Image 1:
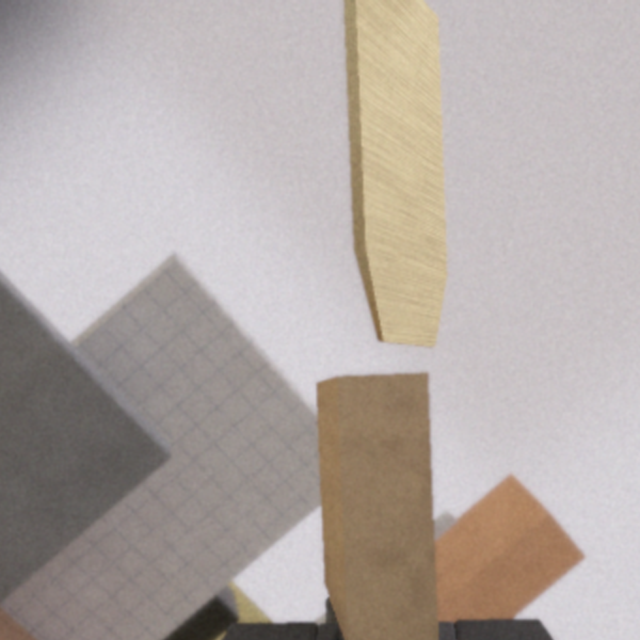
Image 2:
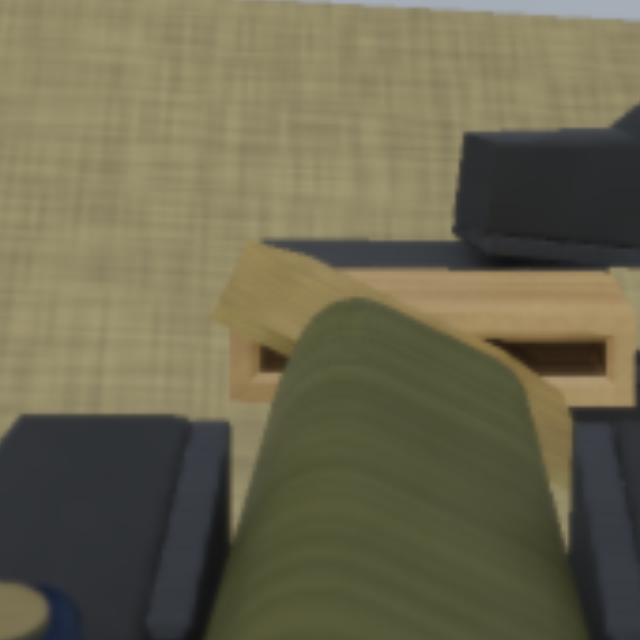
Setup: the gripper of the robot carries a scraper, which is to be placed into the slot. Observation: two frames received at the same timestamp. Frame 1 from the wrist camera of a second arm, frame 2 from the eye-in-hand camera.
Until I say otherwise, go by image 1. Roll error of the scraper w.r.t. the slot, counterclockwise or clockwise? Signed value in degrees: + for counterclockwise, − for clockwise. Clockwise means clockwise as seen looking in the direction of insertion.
-25
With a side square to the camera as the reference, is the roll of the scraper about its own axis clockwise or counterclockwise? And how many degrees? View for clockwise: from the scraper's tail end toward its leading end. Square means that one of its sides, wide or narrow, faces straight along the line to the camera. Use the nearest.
clockwise, 17°
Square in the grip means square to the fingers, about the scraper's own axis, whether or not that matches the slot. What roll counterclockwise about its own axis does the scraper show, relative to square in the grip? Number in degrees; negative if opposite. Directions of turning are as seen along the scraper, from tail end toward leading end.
-25
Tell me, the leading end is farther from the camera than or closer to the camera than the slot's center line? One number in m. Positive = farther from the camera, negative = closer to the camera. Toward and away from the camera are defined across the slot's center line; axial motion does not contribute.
+0.0030
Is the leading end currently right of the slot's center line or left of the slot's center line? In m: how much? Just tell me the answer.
right, 0.0045 m
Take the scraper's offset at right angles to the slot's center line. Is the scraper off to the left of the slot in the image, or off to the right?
It's off to the right.
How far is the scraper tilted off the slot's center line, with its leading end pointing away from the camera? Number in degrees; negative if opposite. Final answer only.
0
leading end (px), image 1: [408, 344]
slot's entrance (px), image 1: [363, 377]
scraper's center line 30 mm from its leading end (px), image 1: [397, 37]
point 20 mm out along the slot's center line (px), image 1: [355, 168]
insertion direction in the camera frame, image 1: [0.04, 1.00, 0.05]
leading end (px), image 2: [402, 305]
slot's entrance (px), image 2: [432, 358]
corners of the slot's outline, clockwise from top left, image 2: [258, 338], [607, 342], [606, 378], [258, 374]
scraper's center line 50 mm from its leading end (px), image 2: [401, 452]
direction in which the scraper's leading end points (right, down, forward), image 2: [0.01, -0.08, 1.00]
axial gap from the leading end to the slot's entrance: 0.0032 m
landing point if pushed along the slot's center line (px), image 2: [402, 299]
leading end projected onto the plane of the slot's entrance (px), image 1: [409, 376]
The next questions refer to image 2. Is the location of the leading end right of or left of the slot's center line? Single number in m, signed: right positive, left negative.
-0.0024
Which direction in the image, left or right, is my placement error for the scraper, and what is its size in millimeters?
Left, 2.4 mm
